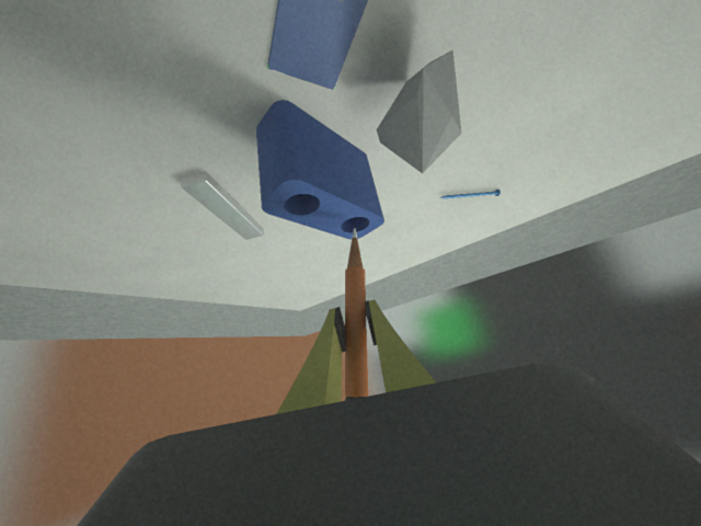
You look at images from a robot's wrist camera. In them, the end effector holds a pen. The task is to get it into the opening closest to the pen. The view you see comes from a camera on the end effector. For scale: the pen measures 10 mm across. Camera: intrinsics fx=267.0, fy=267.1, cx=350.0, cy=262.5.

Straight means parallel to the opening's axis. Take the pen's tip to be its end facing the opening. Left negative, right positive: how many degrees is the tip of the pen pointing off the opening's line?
10°
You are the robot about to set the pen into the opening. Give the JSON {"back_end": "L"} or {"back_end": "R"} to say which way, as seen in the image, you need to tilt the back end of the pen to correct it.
{"back_end": "R"}
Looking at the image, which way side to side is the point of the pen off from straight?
Right
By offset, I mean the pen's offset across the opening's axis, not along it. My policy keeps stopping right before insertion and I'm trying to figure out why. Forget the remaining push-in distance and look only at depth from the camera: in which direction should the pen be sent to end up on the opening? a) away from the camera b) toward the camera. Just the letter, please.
a
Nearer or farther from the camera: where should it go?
farther
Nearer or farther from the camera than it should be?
nearer
